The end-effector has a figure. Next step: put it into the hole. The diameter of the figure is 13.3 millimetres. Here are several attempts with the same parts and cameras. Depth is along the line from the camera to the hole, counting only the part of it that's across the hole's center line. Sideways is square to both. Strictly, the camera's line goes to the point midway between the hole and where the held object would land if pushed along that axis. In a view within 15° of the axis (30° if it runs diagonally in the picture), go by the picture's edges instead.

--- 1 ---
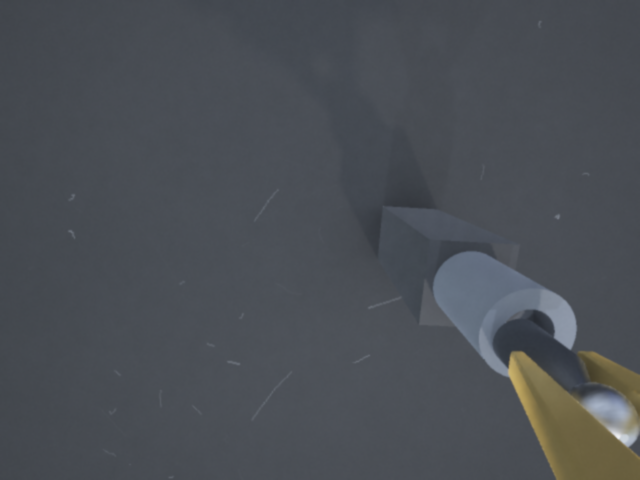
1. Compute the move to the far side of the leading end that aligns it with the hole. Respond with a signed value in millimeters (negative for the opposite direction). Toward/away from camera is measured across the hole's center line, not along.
1.9

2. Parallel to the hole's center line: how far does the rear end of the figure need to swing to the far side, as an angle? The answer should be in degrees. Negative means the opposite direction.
0.0

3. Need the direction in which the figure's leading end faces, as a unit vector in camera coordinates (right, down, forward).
[-0.02, -0.22, 0.98]

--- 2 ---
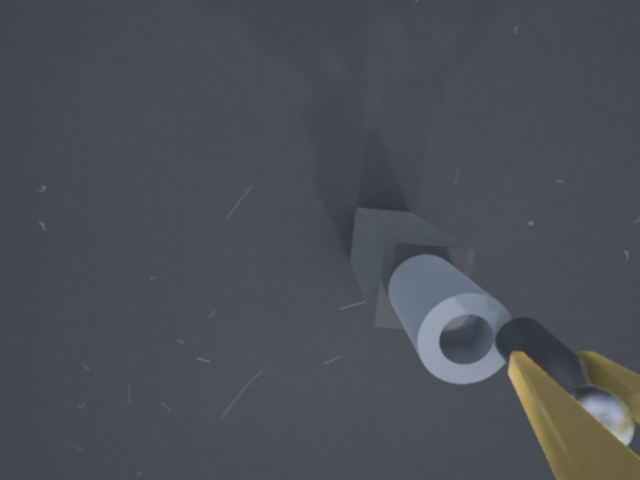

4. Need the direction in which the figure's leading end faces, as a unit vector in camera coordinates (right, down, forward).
[0.04, -0.25, 0.97]

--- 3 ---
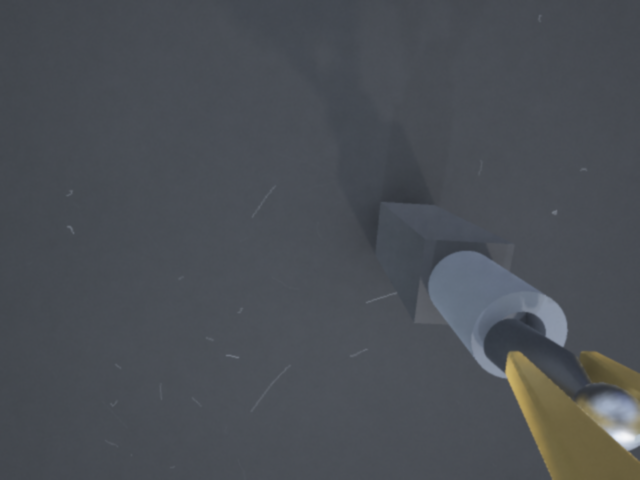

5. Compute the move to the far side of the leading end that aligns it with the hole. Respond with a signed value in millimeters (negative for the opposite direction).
4.2

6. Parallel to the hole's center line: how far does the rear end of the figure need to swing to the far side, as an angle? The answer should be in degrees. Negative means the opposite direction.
-6.9

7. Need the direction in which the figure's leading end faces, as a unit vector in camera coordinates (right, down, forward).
[-0.19, -0.23, 0.95]

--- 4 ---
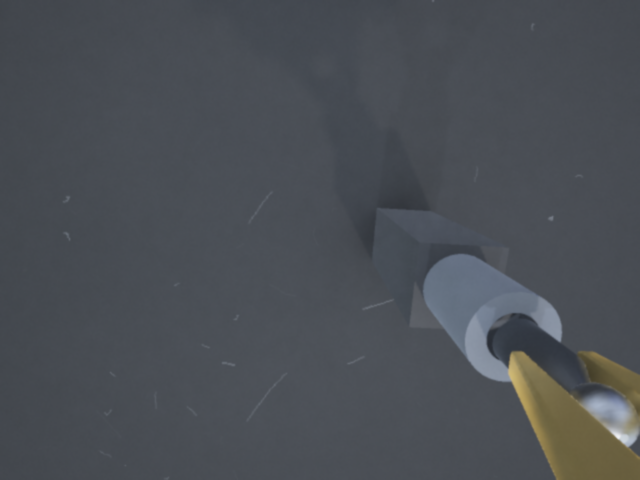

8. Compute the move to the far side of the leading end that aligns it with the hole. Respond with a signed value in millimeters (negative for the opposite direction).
0.0

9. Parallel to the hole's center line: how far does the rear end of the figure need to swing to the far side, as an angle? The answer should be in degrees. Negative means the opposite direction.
0.0

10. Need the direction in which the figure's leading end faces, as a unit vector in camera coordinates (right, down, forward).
[-0.02, -0.22, 0.98]

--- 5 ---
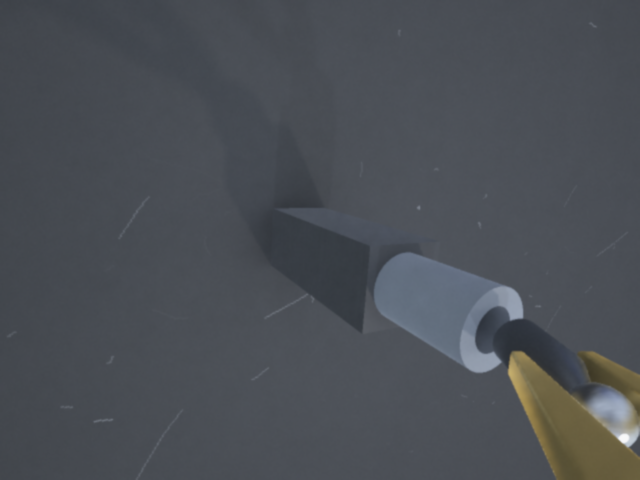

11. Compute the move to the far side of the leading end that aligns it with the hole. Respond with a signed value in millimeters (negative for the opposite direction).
1.7

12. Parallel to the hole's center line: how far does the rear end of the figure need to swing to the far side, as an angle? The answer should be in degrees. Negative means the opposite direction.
24.4

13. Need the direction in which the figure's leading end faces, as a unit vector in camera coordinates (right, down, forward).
[-0.02, -0.22, 0.98]

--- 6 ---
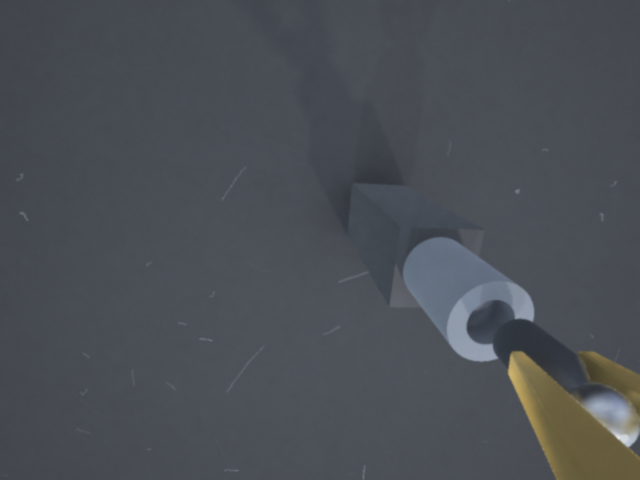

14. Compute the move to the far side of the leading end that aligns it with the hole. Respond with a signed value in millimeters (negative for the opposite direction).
-1.4

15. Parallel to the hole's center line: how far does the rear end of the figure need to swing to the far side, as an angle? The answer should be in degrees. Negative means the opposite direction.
7.9

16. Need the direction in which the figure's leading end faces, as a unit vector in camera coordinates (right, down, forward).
[-0.02, -0.22, 0.98]

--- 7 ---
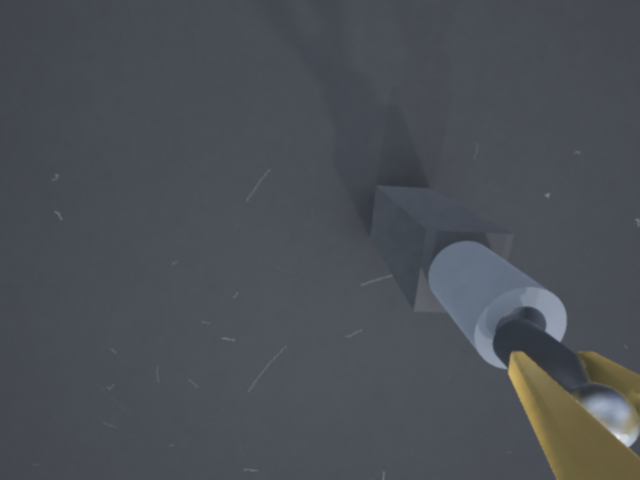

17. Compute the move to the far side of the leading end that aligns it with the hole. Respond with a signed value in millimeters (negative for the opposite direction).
3.2

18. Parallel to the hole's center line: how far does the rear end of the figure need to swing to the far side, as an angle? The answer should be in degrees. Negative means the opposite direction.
5.4

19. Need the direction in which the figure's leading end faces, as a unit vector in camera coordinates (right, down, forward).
[-0.02, -0.22, 0.98]

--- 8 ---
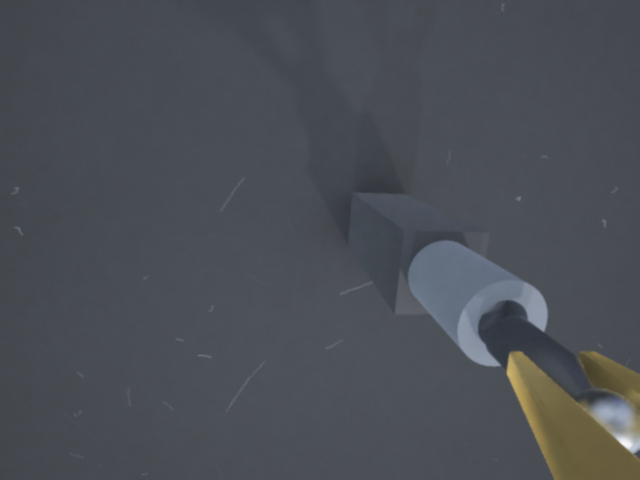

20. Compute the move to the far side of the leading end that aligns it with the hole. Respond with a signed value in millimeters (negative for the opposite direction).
0.4

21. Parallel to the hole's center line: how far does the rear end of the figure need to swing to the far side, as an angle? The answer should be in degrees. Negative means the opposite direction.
-3.8

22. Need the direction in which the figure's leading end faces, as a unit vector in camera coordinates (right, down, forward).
[-0.17, -0.31, 0.94]
